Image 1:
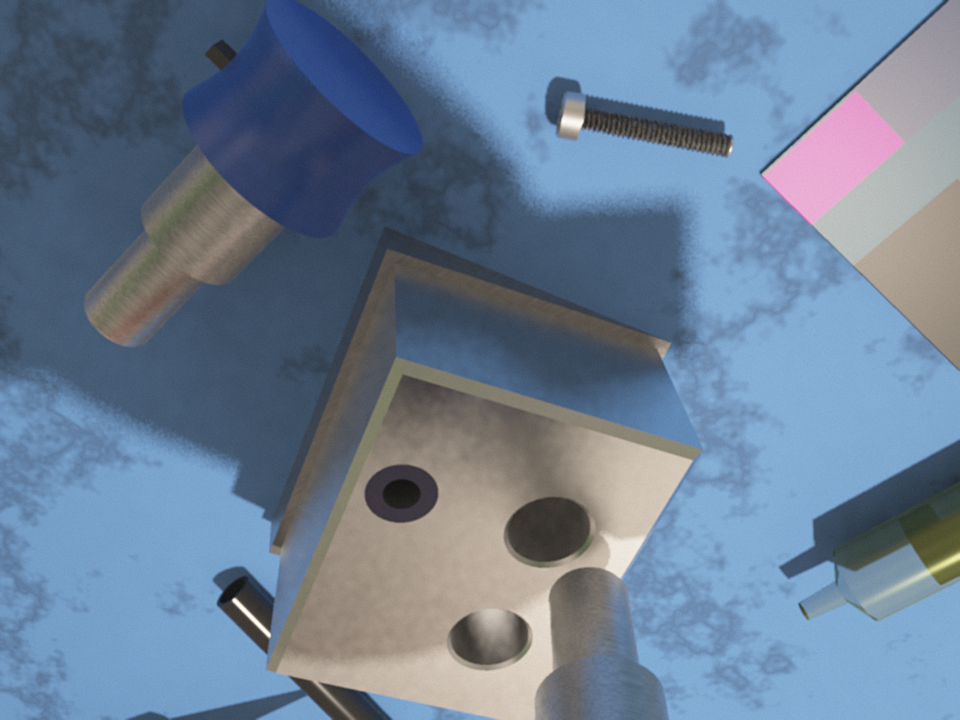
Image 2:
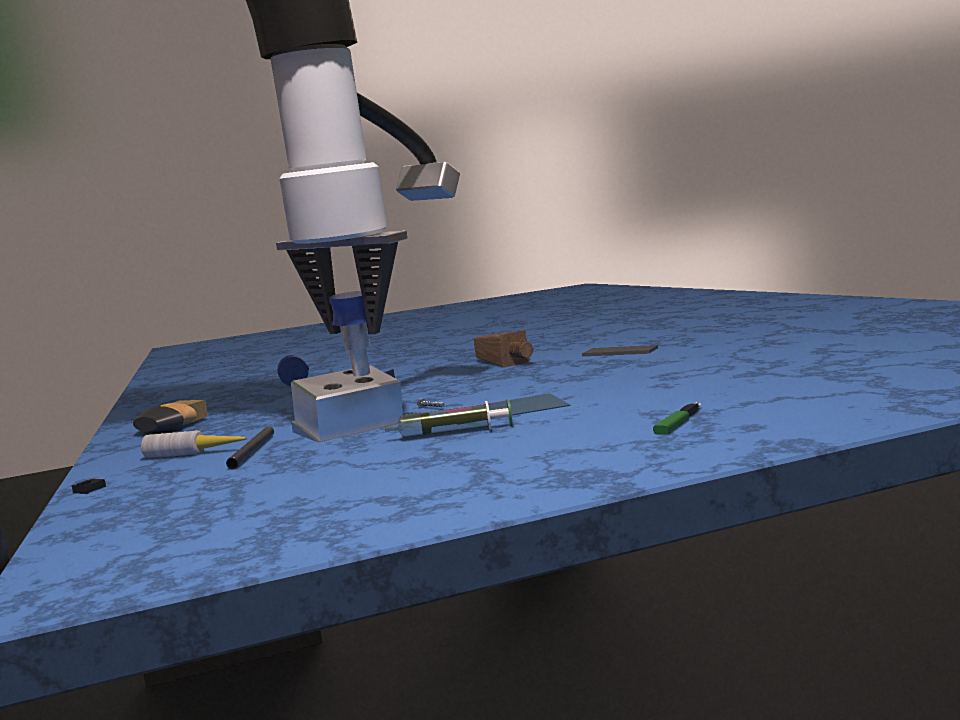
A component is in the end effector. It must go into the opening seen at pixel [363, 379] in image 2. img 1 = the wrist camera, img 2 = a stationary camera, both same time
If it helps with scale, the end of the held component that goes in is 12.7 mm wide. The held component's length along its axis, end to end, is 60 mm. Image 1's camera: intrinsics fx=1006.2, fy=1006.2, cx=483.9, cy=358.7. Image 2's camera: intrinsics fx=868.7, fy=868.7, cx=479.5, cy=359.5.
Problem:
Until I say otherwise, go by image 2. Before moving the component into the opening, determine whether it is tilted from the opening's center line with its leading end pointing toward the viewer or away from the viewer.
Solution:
Toward
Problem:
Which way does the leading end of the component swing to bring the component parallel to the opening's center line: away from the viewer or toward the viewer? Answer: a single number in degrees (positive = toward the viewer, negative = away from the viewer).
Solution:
-3.6
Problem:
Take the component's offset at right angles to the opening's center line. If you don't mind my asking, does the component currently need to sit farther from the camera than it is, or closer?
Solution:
farther
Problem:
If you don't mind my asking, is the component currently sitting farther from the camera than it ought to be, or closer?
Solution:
closer
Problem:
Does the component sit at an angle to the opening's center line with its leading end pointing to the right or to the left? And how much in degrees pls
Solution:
Right, 4.1 degrees
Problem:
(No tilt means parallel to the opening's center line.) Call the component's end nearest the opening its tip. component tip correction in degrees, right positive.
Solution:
-4.1
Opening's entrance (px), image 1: [549, 533]
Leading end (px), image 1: [588, 595]
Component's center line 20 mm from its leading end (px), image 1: [599, 696]
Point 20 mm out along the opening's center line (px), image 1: [568, 624]
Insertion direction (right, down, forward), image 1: [-0.08, -0.51, 0.85]
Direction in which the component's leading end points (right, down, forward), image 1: [0.01, -0.52, 0.85]
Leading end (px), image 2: [361, 374]
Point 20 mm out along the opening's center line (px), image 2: [361, 354]
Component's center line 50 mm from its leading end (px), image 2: [351, 308]
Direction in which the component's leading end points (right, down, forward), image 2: [0.12, 0.97, 0.23]
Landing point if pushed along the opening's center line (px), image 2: [362, 383]
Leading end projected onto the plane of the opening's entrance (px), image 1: [580, 563]
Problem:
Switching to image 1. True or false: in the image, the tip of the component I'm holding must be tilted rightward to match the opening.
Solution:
False
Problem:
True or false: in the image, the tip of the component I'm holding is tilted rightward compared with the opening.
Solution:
True
